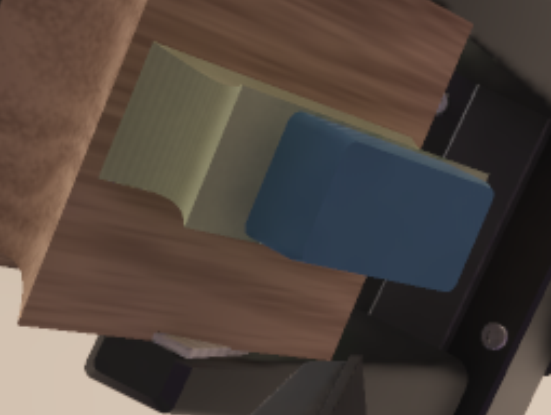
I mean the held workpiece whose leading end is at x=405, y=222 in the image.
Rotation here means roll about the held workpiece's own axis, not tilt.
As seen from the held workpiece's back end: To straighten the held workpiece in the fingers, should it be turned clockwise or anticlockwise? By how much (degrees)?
4 degrees anticlockwise
